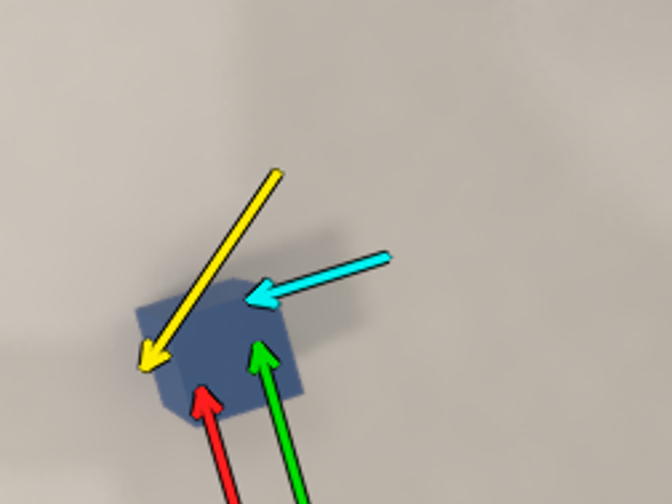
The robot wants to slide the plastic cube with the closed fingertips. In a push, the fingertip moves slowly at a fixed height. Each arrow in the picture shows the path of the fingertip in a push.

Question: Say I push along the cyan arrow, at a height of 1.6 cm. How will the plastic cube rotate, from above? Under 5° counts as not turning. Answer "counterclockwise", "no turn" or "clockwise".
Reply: counterclockwise
